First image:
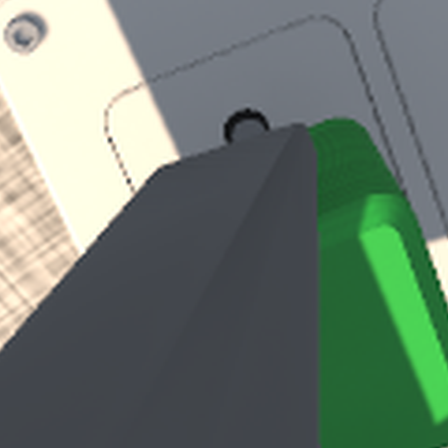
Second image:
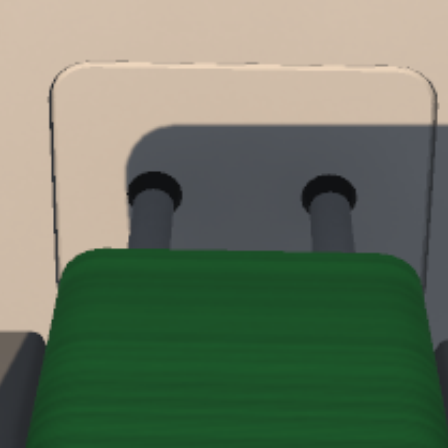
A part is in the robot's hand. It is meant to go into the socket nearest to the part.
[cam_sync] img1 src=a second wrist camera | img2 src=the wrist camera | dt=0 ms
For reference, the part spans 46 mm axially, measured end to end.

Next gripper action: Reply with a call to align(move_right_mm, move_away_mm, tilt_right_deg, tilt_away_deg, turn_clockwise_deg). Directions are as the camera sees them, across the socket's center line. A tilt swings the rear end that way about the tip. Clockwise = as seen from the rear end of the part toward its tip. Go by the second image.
align(0.0, -0.1, 0, 0, 0)

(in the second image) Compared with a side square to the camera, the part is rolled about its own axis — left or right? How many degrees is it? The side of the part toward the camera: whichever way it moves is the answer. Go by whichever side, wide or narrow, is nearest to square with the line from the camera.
0.0°
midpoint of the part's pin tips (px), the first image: (274, 196)
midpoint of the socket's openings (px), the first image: (272, 193)
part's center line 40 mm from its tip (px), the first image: (330, 343)
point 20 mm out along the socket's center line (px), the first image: (297, 258)
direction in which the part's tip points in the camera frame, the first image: [-0.16, -0.41, 0.90]
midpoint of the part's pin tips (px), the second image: (241, 204)
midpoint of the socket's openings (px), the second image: (241, 196)
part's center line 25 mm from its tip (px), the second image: (239, 410)
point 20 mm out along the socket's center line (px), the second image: (239, 350)
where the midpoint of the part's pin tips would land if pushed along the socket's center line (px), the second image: (241, 196)
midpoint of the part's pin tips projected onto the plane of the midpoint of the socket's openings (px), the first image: (272, 193)
